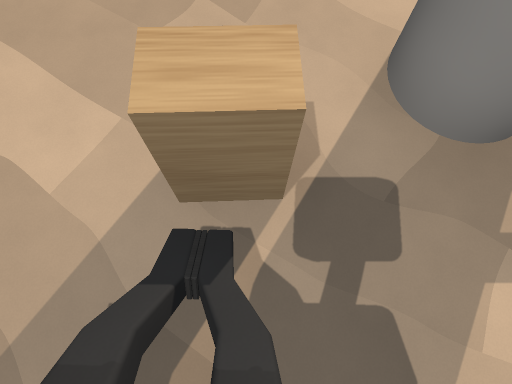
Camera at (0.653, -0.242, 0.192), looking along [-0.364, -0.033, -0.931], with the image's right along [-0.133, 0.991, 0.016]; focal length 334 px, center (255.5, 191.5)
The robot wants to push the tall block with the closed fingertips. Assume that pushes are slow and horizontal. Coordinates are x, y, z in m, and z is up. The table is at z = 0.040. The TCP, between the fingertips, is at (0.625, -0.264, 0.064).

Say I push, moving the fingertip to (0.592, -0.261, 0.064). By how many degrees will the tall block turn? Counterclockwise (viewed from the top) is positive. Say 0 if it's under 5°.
0

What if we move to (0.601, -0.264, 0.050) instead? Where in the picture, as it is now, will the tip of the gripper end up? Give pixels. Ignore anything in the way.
(217, 193)

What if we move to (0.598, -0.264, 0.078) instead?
(211, 162)
